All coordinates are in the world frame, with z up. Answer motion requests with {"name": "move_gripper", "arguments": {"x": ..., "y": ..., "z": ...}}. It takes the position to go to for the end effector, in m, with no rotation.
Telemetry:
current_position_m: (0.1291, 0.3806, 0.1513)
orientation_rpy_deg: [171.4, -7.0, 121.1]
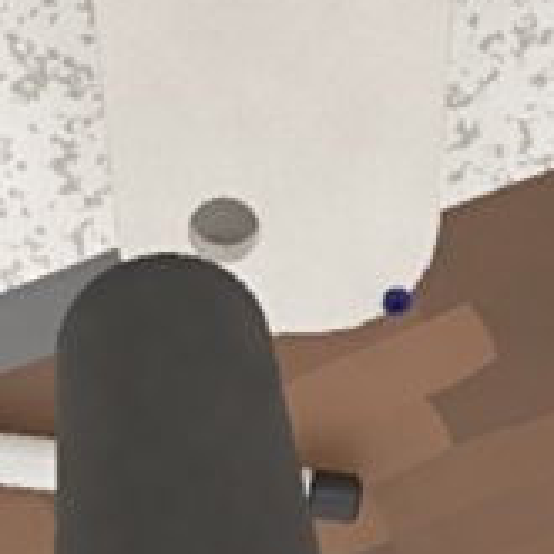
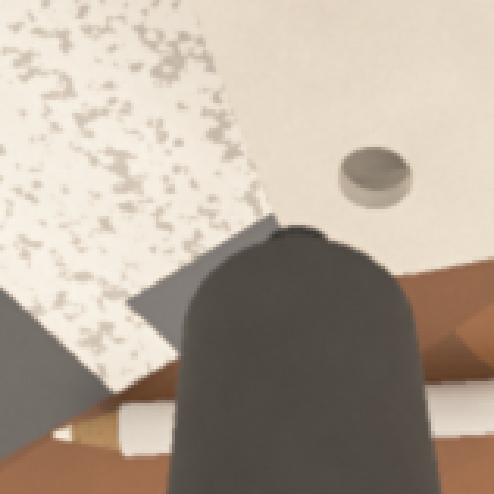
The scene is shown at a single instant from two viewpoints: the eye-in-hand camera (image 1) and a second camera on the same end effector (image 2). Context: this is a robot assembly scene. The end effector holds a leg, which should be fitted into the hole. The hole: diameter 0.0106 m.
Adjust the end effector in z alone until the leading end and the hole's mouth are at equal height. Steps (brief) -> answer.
Now at (0.1291, 0.3806, 0.1513)
Move by (0.0000, 0.0000, -0.0233)
x: 0.1291 + 0.0000 = 0.1291
y: 0.3806 + 0.0000 = 0.3806
z: 0.1513 - 0.0233 = 0.1280
Answer: {"name": "move_gripper", "arguments": {"x": 0.1291, "y": 0.3806, "z": 0.1280}}

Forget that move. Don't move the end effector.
{"name": "move_gripper", "arguments": {"x": 0.1291, "y": 0.3806, "z": 0.1513}}

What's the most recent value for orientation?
[171.4, -7.0, 121.1]
